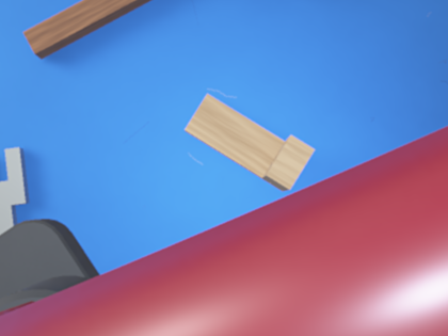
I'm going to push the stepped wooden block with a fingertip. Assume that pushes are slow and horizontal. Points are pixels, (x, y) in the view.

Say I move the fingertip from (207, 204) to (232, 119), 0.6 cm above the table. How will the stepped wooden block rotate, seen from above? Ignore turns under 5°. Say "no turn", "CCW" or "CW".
CW
